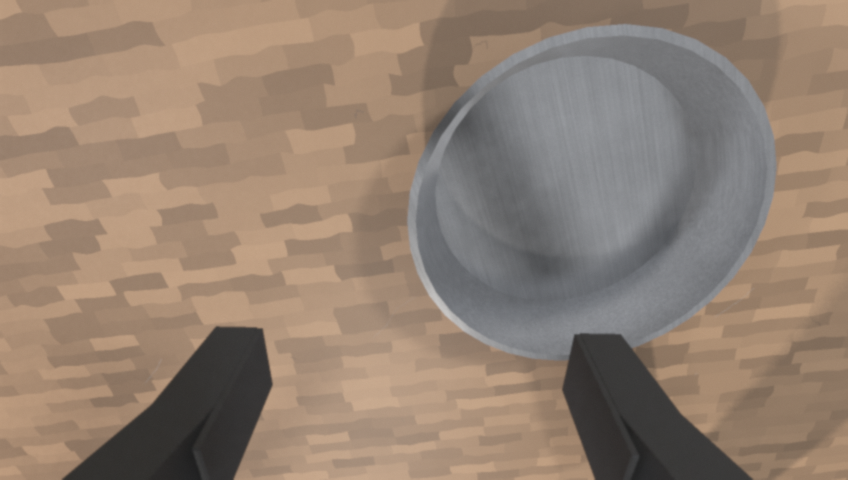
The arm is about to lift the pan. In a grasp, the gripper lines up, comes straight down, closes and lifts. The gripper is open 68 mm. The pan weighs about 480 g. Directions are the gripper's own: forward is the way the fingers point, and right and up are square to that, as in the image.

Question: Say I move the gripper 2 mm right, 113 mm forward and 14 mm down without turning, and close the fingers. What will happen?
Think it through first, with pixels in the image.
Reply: Open fingertips: [353, 214] and [497, 217]
Their height above the table: 17 mm
Way in: clear.
The fingers overlap it by 21 mm from their tips.
Width at the pads: 10 mm
Once gripped, the pads press on it about 10° from head-on.
Weight: about 480 g
Center of mass: [571, 215], 73 mm horizontally from the middle of where it's gripped
That's more twist than the pads can resist.
Answer: It swings in the fingers, since they grip too far from its center of mass.
